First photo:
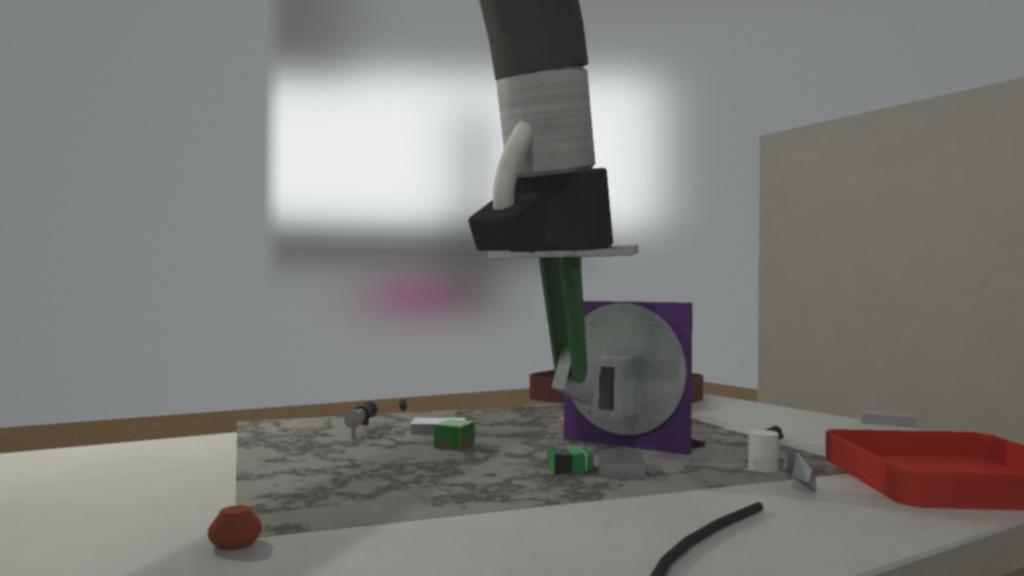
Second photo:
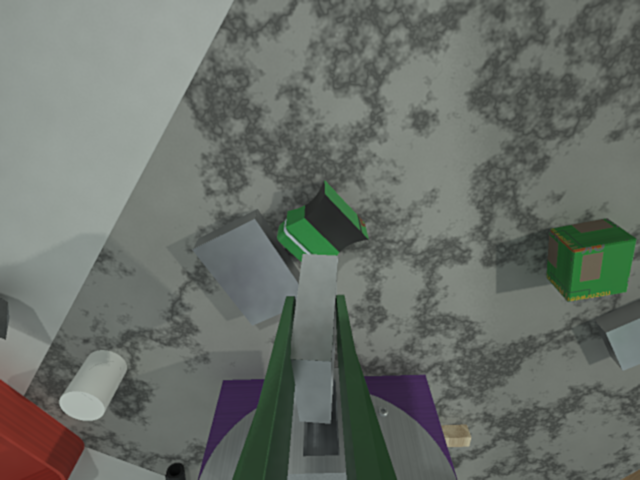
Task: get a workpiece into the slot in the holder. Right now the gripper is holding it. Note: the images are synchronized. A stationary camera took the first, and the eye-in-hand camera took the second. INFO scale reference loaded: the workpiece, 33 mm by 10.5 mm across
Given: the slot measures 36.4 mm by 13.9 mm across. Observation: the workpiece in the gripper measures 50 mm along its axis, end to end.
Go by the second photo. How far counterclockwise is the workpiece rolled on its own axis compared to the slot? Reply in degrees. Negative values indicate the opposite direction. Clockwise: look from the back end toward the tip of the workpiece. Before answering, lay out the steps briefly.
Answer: Across its tip, its midline runs from (304, 374) to (333, 376)
Matched to the slot, that would run from (304, 375) to (333, 374)
So it's rolled about 5° clockwise
So: -5
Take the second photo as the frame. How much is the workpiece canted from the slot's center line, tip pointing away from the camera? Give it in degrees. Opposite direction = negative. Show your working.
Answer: If it were straight, the workpiece would be seen about 43° from end-on
It's seen about 22° from end-on
Its back end leans 43 - 22 = 21° towards the camera, so its tip points away from the camera
So: +21
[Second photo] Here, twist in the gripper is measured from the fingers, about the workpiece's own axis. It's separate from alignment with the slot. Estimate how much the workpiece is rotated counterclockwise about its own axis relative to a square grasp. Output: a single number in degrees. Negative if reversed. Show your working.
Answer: Across its tip, its midline runs from (304, 374) to (333, 376)
Square in the fingers, that would run from (304, 375) to (333, 374)
So it's rolled about 6° clockwise
So: -6
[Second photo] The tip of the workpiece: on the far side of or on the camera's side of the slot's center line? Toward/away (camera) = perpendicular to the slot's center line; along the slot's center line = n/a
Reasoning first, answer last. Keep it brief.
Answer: The second photo: tip at (319, 375), slot at (320, 414)
The first photo: tip at (590, 384), slot at (606, 388)
Let g be the gap along the axis, d the offset away from the second photo's camera, and s the offset to the right in the second photo
s ≈ 0.0 mm
In the second photo it looks 13.2 mm out along the axis: 0.61 g + 0.79 d = 13.2
In the first photo it looks -6.2 mm across the axis (down is positive): 0.96 d - 0.28 s = -6.2
Solving: g = 30.0 mm, d = -6.5 mm
So: camera's side
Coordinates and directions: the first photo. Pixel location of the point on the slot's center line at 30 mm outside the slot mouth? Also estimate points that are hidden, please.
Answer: (590, 392)
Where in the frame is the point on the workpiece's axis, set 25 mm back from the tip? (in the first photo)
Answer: (577, 375)
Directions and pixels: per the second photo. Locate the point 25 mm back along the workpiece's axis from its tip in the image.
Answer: (317, 344)
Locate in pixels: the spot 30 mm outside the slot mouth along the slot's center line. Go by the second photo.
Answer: (318, 361)
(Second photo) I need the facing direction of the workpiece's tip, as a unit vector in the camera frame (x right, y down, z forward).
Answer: [0.02, 0.65, 0.76]
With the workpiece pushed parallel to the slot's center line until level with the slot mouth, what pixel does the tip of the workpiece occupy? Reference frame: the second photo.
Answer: (321, 428)
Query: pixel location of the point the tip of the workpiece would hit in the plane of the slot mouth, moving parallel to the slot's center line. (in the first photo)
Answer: (606, 380)
